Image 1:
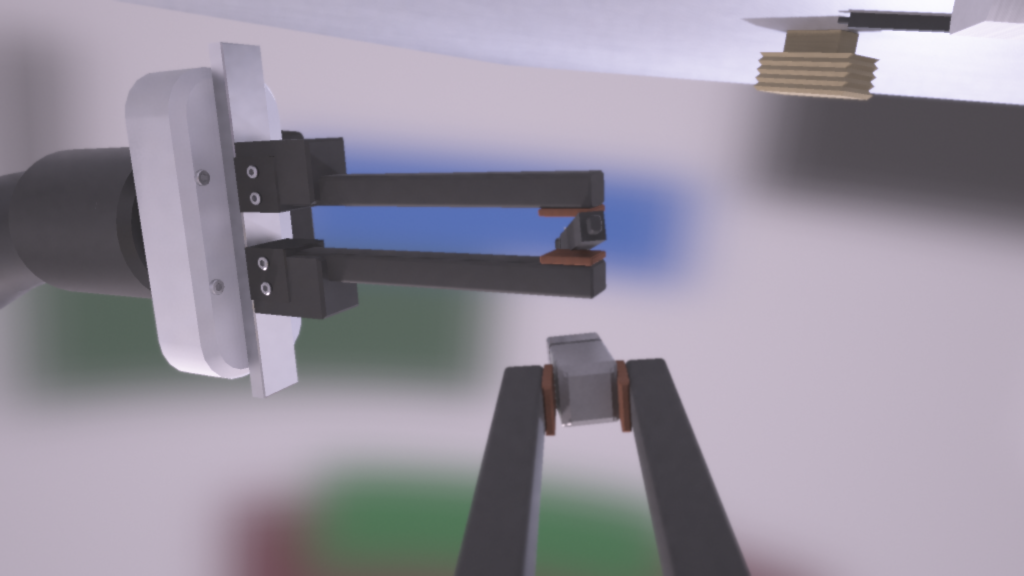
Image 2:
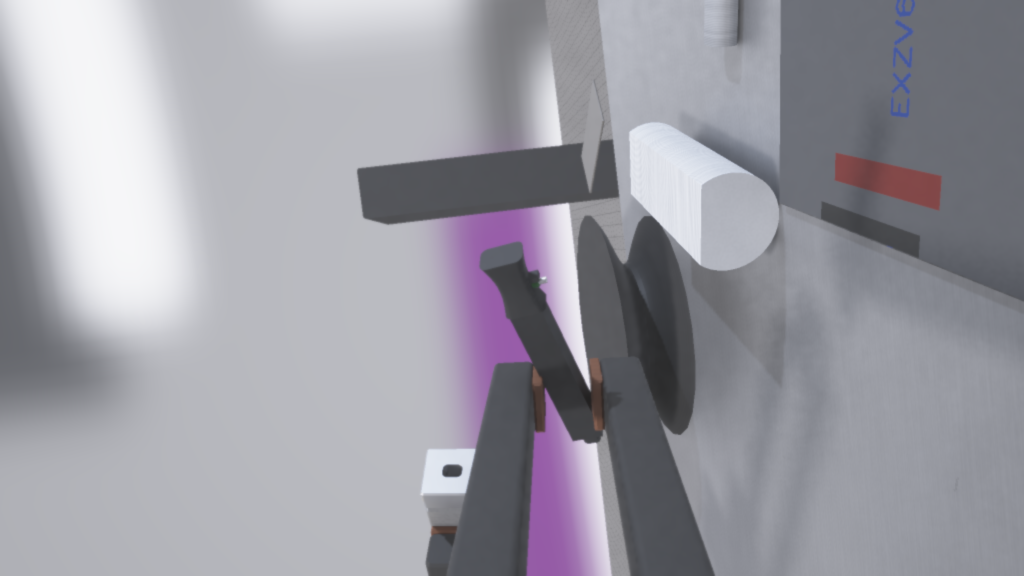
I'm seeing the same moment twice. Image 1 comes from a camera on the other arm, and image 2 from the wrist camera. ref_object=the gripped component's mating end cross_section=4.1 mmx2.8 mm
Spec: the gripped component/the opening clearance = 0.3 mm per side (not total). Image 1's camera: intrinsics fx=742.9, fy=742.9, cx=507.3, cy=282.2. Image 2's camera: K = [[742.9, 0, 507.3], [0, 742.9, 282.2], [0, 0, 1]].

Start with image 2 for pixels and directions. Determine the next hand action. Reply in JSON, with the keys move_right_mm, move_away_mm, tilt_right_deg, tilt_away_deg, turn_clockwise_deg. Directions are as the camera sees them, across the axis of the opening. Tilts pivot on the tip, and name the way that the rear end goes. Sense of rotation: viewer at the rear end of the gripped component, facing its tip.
{"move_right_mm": -33.4, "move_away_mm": -2.6, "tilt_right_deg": 15, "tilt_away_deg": -2, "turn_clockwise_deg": 1}

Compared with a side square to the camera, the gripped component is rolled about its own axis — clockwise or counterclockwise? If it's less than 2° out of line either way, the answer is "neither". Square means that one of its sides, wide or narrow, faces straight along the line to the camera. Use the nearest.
Clockwise

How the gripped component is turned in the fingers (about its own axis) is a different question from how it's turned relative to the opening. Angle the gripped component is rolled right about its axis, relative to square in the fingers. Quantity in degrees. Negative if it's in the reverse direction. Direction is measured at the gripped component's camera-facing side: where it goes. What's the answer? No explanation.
-2
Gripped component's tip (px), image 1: (595, 223)
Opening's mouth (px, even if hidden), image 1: (573, 361)
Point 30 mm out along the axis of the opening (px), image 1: (558, 327)
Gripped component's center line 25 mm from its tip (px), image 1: (580, 236)
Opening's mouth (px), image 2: (452, 470)
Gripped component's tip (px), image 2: (593, 439)
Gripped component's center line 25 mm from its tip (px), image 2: (560, 373)
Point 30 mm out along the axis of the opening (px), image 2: (431, 388)
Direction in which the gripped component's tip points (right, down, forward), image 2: [0.35, 0.69, 0.63]
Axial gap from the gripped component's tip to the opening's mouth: 1 mm
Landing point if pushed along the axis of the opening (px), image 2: (593, 442)
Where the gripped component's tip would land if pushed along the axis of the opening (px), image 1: (596, 224)

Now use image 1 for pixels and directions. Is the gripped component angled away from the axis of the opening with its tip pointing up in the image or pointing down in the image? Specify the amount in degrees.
16° up

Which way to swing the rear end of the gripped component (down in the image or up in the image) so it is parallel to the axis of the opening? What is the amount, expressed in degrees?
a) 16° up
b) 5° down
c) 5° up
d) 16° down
a
